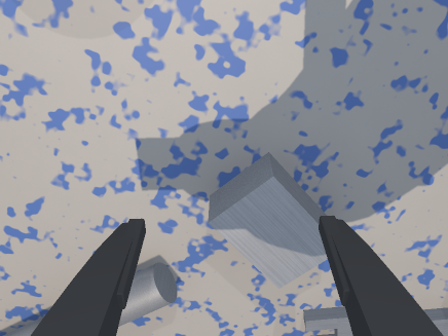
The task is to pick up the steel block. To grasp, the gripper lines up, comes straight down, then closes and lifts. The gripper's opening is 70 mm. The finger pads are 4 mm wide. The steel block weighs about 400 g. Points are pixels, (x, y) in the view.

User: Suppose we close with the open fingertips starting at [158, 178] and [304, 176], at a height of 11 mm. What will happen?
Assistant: A finger catches its edge, and pushes it aside.
